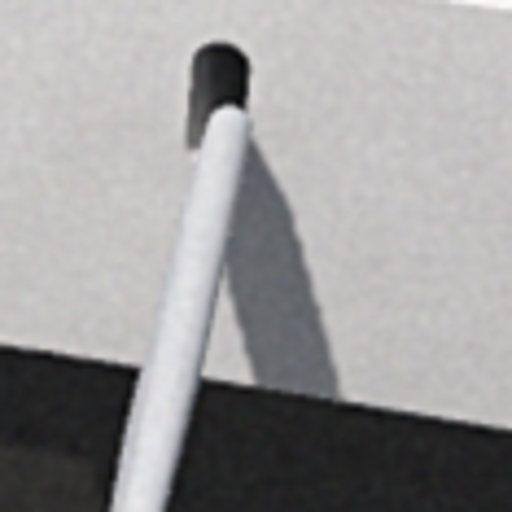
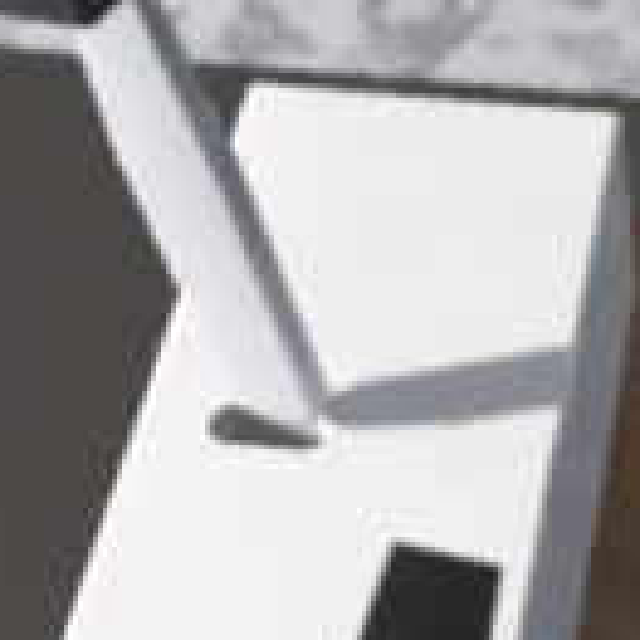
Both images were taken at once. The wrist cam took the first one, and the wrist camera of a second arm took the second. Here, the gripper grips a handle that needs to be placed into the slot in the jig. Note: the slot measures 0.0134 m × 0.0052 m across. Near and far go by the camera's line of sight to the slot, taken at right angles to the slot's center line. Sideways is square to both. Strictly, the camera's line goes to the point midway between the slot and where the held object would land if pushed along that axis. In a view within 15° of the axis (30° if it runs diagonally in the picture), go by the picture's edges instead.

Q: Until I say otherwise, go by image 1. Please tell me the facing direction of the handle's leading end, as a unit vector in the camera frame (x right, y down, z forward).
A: [0.21, -0.57, 0.80]

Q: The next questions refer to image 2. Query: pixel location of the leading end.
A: (288, 412)

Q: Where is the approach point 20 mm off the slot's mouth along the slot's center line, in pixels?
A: (224, 317)

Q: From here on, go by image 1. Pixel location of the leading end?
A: (222, 142)

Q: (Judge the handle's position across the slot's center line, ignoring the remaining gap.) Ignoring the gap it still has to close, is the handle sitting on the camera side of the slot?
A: No

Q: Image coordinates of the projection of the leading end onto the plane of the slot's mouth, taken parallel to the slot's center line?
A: (226, 130)

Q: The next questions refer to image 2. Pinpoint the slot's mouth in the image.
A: (267, 427)

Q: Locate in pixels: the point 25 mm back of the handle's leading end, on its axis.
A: (222, 258)

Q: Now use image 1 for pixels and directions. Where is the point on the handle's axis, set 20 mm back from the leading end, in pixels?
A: (194, 265)

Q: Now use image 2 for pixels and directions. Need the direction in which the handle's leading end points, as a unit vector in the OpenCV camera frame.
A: [0.07, 0.56, 0.82]

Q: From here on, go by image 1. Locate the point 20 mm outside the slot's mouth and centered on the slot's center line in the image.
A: (177, 237)

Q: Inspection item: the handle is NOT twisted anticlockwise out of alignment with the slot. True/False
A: True

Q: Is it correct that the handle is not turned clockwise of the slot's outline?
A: No

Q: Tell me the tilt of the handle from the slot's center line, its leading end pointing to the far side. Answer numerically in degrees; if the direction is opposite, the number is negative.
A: 4

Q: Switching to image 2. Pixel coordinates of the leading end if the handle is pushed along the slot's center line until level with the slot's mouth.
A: (291, 422)

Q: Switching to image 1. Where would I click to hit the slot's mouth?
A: (217, 106)

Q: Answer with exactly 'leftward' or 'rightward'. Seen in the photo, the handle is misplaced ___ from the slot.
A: rightward

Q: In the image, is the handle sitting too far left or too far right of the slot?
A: Right

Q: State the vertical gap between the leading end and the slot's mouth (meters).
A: 0.0019

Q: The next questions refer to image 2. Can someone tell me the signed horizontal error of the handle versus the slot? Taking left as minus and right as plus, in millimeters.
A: +2.6 mm

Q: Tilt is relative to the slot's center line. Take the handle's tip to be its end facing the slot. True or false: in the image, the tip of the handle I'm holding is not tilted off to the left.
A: True
